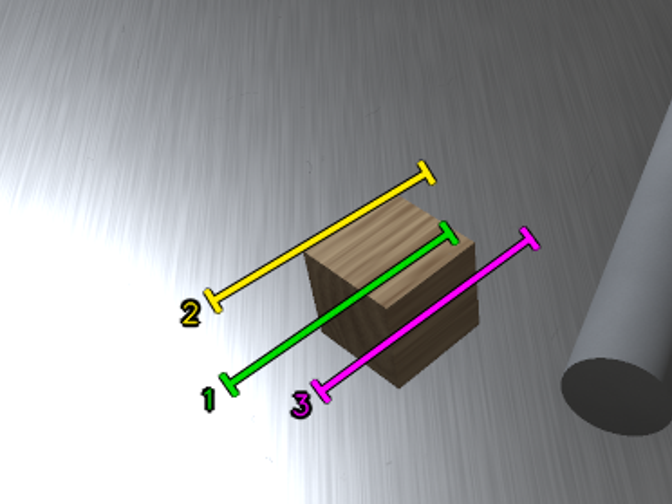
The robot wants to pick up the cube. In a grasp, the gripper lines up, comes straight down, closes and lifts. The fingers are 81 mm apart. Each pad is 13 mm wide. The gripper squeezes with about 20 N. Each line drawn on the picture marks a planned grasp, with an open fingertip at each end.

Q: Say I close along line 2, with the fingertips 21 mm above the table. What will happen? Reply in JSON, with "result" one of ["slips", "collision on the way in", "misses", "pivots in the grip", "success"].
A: {"result": "misses"}
